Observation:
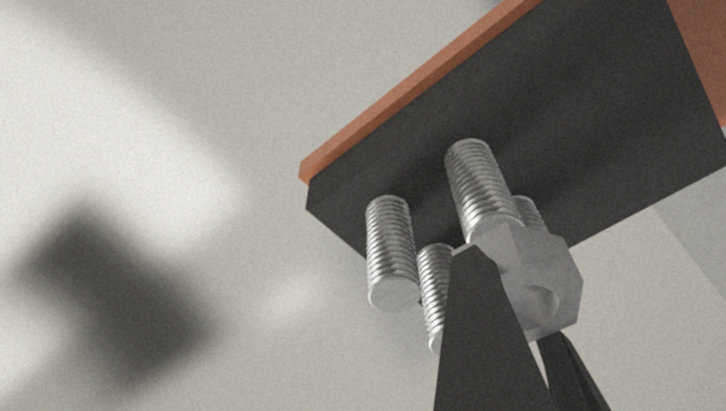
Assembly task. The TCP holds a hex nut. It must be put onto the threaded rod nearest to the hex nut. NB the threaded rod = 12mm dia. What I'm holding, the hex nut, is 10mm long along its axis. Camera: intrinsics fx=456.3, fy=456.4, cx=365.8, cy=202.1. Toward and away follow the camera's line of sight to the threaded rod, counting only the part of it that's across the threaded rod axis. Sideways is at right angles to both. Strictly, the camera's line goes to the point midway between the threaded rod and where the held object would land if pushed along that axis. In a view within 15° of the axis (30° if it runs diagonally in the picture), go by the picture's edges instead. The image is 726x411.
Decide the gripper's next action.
It's lined up and straight, so push it straight on.
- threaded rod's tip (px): (496, 238)
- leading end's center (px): (505, 264)
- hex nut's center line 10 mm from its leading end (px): (520, 308)
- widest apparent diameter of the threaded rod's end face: 60 px
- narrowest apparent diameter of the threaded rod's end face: 42 px
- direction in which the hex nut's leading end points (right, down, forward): [0.00, -0.63, 0.77]
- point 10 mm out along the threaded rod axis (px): (510, 276)
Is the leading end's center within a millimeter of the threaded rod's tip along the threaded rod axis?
no
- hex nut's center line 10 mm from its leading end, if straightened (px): (521, 307)
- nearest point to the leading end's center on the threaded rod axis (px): (506, 264)
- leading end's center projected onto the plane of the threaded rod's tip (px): (496, 238)
